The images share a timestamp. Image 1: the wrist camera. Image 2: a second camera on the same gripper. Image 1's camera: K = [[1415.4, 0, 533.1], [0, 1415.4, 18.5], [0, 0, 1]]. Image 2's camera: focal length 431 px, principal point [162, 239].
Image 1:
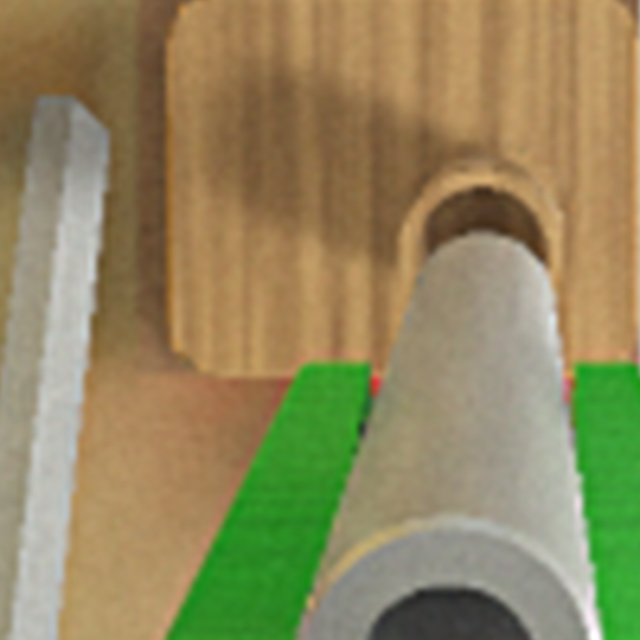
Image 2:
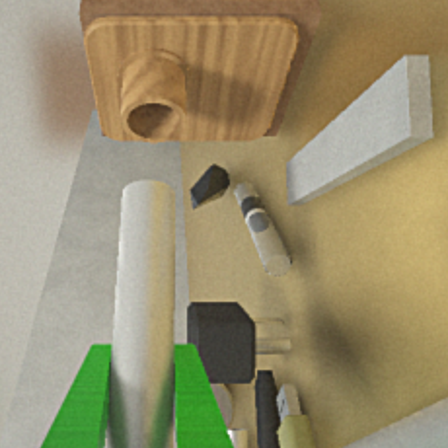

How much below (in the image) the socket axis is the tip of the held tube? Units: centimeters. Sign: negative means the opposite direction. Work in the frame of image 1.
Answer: 0.1
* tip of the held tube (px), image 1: [482, 304]
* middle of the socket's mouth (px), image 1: [481, 252]
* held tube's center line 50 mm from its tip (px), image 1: [469, 439]
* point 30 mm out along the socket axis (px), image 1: [471, 298]
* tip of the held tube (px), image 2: [148, 194]
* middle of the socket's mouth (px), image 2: [153, 121]
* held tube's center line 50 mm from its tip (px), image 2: [143, 359]
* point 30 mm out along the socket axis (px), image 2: [152, 197]
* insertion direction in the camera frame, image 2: [0.00, -0.90, 0.43]
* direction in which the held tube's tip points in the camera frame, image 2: [0.02, -0.90, 0.44]
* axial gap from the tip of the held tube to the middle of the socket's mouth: 2.9 cm
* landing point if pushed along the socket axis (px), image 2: [150, 120]
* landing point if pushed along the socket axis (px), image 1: [490, 258]
